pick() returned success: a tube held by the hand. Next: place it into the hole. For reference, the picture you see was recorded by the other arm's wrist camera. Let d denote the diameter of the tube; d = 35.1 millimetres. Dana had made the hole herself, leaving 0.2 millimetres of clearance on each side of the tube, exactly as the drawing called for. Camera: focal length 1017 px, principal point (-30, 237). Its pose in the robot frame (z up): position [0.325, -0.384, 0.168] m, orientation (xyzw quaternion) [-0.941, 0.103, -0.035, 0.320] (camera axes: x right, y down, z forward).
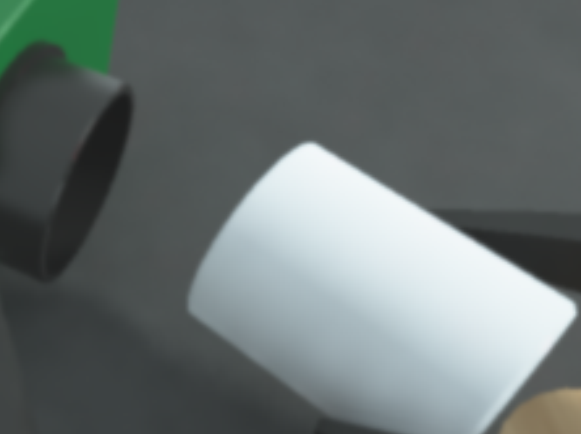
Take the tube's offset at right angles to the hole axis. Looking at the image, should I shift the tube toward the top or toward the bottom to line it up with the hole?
Shift it toward the bottom of the image.

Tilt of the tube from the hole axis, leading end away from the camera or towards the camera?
away

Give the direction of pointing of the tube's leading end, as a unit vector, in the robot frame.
[-0.53, 0.85, -0.01]

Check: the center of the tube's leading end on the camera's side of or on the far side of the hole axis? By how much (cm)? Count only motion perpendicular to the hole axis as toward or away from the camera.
camera's side, 0.07 cm

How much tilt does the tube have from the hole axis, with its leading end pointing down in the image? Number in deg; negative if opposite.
-12

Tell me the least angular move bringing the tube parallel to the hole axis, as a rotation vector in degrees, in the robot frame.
[0, 0, 16]

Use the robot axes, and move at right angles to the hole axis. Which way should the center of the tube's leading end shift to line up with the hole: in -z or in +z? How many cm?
-z, 0.28 cm

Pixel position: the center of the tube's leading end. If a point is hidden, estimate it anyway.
(253, 231)

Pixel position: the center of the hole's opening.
(89, 186)

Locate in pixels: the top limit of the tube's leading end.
(315, 146)

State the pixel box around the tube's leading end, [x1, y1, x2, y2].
[188, 144, 317, 314]

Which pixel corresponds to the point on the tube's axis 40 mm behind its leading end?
(468, 377)

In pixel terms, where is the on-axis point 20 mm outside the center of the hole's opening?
(193, 229)

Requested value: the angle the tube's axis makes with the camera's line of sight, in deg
76°

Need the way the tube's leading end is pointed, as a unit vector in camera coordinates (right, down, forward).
[-0.70, -0.56, 0.44]

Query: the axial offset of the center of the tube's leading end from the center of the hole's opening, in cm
2.96 cm

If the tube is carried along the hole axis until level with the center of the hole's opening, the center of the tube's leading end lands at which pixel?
(96, 167)

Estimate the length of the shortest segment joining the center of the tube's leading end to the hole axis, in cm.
0.36 cm
